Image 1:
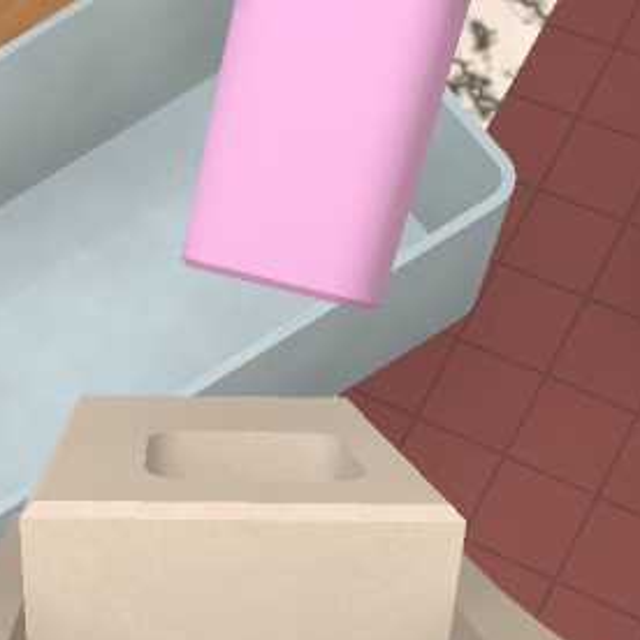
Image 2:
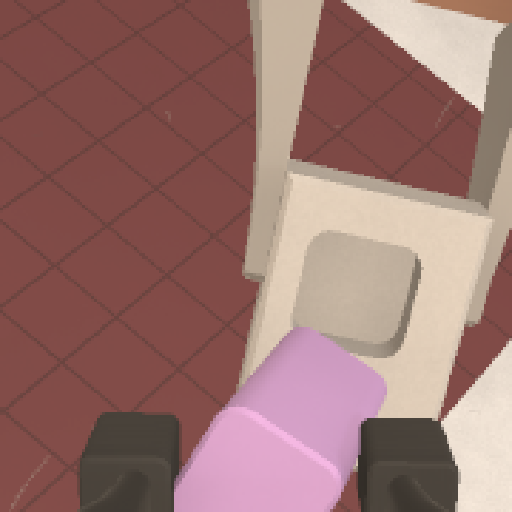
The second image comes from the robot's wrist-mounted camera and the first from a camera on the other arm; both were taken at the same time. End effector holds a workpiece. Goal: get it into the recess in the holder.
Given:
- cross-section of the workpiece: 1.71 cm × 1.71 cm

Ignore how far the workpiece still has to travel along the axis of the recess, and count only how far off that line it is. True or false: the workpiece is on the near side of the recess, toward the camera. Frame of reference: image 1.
False
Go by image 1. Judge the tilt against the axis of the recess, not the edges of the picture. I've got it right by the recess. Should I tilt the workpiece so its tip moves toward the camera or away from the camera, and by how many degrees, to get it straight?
Tip away from the camera, 3°
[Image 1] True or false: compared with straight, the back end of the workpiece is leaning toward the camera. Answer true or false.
false
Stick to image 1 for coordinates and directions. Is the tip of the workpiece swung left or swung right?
It's swung left.
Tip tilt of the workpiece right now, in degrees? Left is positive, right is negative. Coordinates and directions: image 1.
+12°
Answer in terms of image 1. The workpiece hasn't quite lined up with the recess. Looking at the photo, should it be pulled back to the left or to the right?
It should be pulled back to the left.
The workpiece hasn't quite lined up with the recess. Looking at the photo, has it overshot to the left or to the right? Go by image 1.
It has overshot to the right.
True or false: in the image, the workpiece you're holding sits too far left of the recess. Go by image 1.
False
